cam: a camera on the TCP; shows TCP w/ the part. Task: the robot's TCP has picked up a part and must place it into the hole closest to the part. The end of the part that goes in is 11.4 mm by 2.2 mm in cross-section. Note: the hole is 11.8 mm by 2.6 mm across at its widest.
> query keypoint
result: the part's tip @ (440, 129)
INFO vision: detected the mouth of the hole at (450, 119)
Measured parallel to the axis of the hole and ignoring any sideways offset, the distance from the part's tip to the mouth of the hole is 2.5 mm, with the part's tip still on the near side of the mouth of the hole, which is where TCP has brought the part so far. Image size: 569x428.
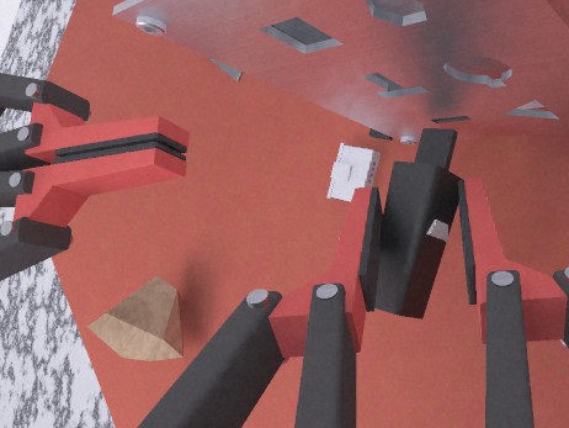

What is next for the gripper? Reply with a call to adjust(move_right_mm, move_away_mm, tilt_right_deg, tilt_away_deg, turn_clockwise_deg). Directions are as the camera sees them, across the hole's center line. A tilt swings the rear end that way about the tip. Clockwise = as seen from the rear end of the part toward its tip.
adjust(2.6, -3.0, 7, 1, -2)
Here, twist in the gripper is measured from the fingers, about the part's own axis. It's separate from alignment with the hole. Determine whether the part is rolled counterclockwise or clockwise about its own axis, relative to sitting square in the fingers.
Counterclockwise
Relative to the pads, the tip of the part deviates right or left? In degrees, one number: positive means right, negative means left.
18
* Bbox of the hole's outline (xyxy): [431, 116, 470, 122]
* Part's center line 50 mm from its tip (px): (398, 296)
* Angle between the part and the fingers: 50°
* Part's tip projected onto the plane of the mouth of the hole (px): (441, 121)
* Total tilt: 7°
